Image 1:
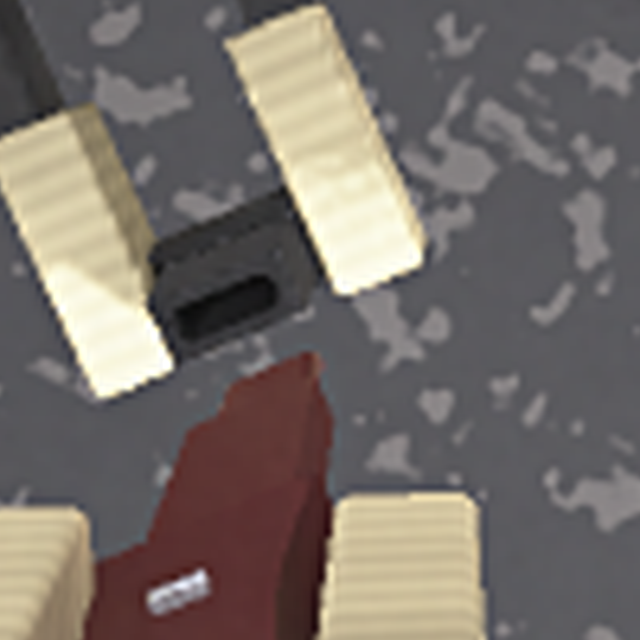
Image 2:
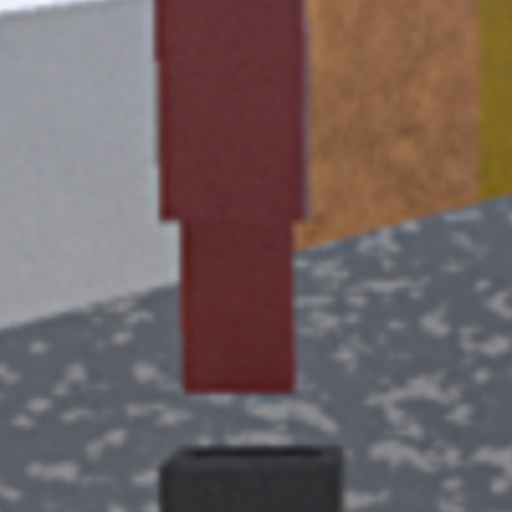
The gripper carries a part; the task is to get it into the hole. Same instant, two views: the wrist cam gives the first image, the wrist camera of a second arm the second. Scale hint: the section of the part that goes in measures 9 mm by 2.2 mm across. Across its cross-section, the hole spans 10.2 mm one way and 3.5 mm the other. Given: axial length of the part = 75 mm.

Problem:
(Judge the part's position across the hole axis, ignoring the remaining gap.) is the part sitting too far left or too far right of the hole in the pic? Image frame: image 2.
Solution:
too far left
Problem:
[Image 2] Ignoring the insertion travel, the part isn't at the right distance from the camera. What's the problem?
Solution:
It's too far from the camera.
